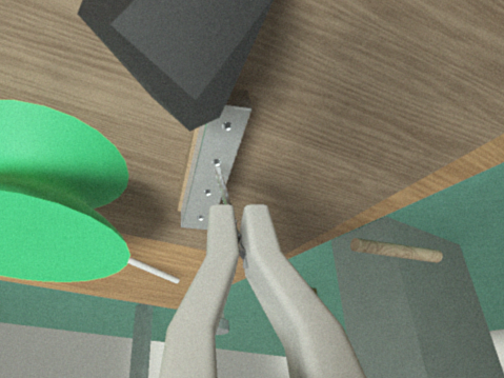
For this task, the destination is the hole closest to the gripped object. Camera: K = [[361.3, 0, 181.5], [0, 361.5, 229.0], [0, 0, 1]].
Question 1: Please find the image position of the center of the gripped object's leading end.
(217, 169)
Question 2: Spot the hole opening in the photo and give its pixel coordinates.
(216, 162)
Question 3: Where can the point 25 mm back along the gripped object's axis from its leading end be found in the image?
(229, 207)
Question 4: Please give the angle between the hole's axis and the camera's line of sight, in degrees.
41.4
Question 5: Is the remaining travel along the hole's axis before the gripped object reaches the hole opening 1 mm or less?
no
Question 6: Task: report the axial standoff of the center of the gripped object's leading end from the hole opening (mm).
7.3
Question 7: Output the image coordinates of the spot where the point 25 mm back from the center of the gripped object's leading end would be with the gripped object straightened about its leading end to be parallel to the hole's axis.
(221, 209)
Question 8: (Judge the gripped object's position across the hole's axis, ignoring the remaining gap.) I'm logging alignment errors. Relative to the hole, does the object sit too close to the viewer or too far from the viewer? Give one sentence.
It sits too close to the viewer.
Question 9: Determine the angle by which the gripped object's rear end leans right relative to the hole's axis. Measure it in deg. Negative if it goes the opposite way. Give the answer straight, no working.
+8.0
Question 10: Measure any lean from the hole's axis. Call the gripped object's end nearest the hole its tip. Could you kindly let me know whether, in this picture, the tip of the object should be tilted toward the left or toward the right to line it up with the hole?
The tip should be tilted toward the right.
